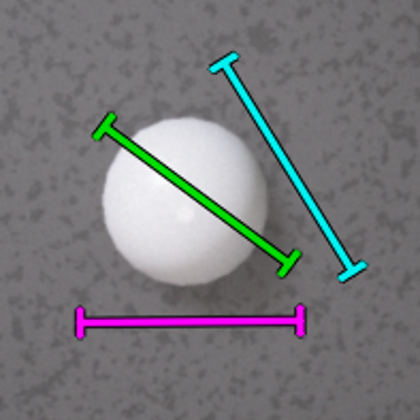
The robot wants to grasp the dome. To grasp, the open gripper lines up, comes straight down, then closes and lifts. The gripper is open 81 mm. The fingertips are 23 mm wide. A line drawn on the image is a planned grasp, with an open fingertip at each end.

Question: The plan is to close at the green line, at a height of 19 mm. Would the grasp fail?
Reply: Yes.
